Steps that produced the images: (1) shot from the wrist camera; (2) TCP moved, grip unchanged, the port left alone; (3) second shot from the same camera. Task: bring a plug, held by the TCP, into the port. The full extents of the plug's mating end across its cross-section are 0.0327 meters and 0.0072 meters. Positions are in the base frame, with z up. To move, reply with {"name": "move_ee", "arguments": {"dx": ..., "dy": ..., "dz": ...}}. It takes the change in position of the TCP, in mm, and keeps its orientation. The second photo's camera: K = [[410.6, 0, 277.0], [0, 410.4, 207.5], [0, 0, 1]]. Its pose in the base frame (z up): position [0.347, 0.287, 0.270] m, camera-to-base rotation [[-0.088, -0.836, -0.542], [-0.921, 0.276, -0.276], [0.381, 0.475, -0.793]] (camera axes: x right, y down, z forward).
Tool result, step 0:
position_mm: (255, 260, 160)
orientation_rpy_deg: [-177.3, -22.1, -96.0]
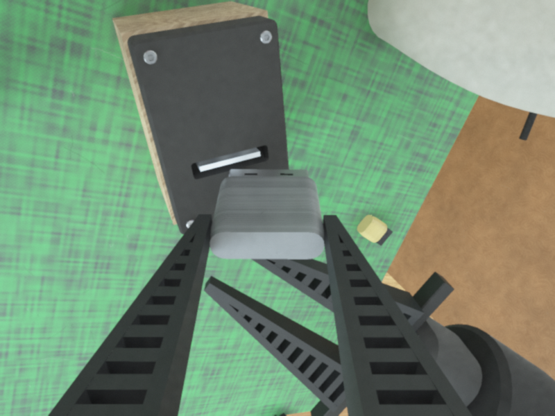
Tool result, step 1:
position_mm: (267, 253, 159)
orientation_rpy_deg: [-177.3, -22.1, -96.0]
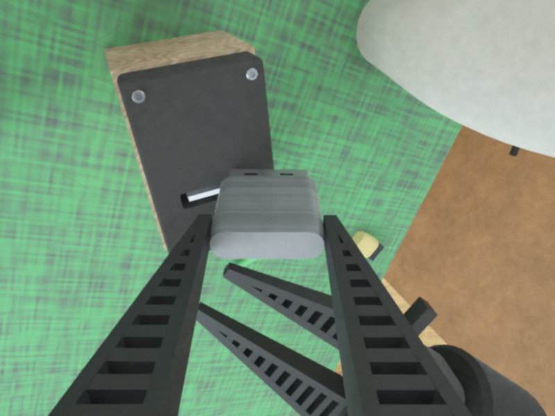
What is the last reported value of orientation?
[-177.3, -22.1, -96.0]

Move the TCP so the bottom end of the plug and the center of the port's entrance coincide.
{"name": "move_ee", "arguments": {"dx": -5, "dy": 20, "dz": -7}}

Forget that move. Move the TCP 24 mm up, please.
{"name": "move_ee", "arguments": {"dx": 0, "dy": 0, "dz": 24}}
